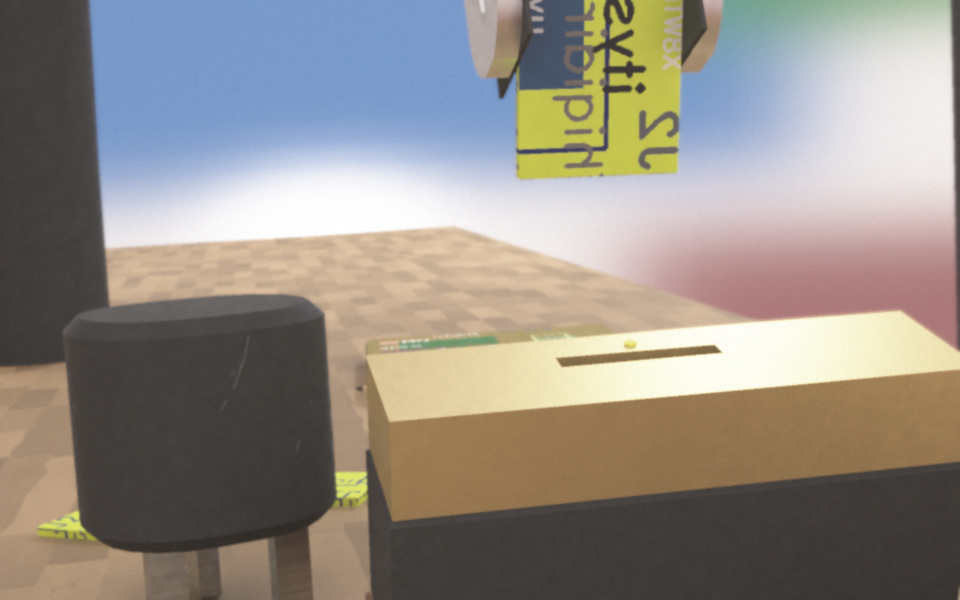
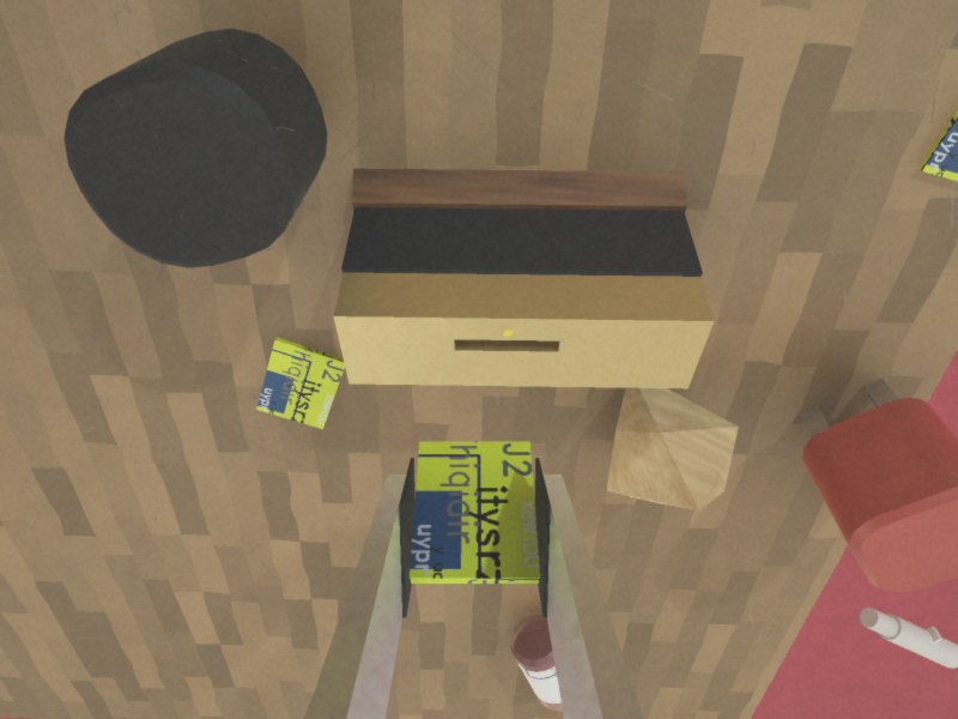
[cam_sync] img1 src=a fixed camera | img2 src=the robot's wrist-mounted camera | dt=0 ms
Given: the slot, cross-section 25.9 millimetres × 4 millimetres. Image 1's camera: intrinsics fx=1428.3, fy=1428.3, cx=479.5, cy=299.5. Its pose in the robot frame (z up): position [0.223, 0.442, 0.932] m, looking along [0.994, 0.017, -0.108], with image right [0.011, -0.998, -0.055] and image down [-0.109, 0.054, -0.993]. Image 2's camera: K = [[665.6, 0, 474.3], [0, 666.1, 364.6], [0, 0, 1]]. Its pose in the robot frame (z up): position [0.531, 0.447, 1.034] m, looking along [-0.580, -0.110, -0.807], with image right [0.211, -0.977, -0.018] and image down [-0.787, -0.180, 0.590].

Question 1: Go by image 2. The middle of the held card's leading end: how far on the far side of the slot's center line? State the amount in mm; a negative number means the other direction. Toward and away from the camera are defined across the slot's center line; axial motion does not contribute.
-0.2
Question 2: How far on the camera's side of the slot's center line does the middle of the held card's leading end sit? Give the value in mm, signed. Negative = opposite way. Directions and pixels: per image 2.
0.2
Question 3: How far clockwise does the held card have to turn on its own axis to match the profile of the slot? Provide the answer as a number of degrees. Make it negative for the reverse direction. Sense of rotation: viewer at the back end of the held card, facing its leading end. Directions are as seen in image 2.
0
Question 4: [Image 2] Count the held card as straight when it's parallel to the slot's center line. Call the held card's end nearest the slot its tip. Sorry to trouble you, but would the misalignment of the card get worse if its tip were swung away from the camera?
Yes
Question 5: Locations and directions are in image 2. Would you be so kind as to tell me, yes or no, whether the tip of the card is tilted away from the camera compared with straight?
Yes
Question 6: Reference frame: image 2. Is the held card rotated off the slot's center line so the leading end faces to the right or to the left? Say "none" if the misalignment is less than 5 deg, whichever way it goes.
none
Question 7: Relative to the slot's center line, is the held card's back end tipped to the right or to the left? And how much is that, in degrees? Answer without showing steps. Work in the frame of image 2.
1 deg right
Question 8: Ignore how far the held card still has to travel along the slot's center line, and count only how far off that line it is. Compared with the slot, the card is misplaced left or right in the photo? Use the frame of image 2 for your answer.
Left
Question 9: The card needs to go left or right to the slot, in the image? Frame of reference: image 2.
Right
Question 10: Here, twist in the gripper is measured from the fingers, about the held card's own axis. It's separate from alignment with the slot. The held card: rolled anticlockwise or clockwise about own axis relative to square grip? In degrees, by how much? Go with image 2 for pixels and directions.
0 deg
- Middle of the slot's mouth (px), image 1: [639, 355]
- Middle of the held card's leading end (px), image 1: [597, 175]
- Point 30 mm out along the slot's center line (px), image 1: [645, 165]
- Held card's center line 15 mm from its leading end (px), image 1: [598, 72]
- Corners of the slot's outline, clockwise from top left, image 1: [555, 357], [714, 344], [724, 353], [561, 367]
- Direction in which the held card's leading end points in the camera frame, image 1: [0.01, 0.97, 0.25]
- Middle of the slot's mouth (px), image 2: [506, 345]
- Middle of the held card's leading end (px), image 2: [474, 443]
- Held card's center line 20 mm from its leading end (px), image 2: [474, 524]
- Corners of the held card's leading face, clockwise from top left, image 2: [419, 440], [530, 440], [529, 446], [420, 446]
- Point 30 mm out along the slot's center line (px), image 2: [508, 448]
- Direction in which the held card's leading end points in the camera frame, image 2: [0.00, -0.71, 0.71]
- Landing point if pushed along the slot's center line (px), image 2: [476, 345]
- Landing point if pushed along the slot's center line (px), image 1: [593, 359]
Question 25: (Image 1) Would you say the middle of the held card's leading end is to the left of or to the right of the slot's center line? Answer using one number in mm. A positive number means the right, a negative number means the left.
-7.0
